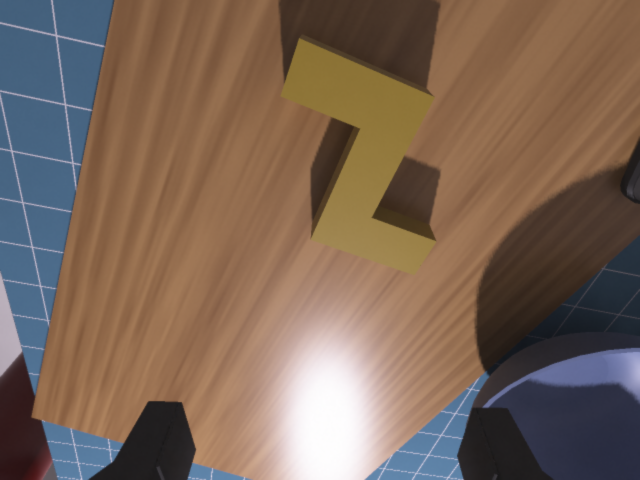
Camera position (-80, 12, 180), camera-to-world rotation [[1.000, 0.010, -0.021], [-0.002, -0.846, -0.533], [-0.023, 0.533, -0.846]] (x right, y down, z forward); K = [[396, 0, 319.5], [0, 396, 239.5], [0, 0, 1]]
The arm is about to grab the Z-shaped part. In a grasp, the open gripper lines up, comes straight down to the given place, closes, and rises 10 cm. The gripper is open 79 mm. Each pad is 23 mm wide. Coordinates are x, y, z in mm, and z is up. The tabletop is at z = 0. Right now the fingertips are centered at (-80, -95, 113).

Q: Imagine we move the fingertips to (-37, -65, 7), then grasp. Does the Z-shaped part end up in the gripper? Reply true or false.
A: false

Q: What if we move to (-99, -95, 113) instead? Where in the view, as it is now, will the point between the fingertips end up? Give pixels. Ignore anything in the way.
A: (262, 428)

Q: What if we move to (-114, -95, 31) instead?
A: (254, 264)
